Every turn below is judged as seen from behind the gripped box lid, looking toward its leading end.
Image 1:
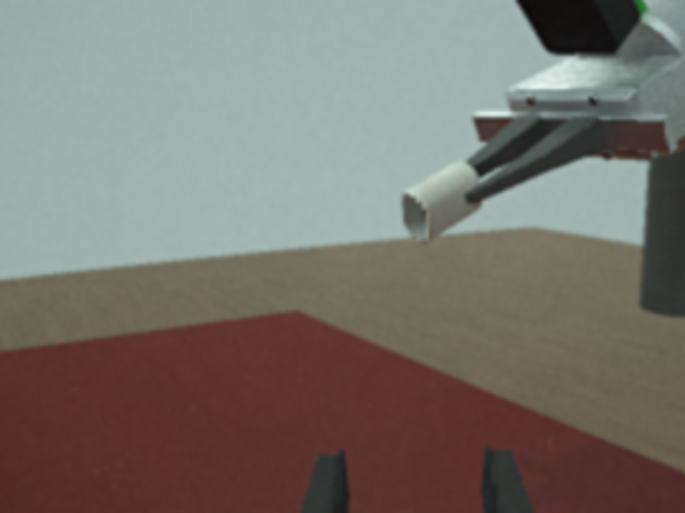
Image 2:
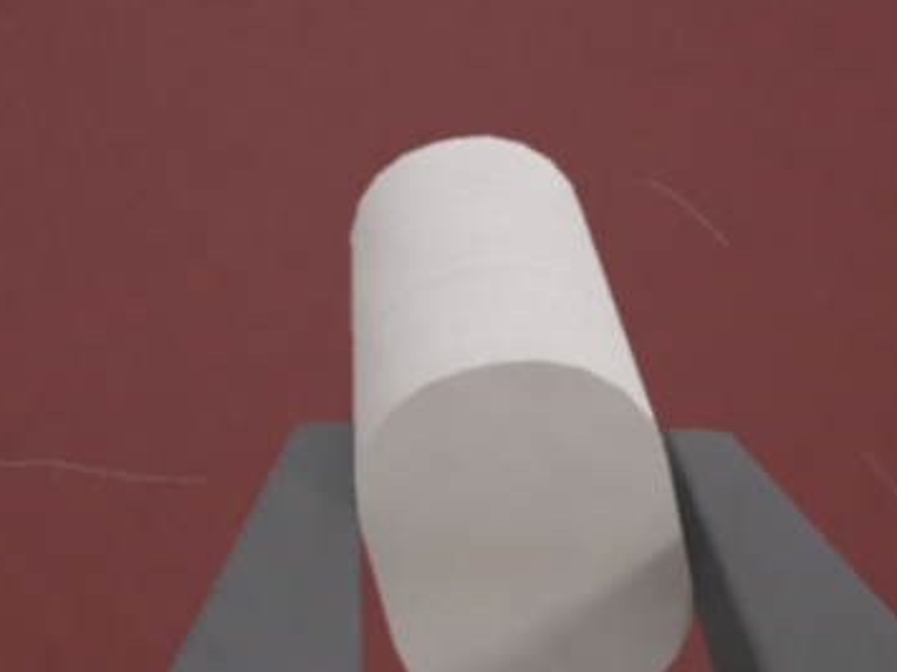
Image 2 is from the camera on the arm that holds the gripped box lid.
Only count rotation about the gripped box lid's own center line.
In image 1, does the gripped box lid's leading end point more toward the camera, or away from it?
Toward
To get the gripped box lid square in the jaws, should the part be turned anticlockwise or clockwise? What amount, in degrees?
15° clockwise
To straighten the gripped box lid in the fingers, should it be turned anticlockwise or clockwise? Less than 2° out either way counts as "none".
Clockwise
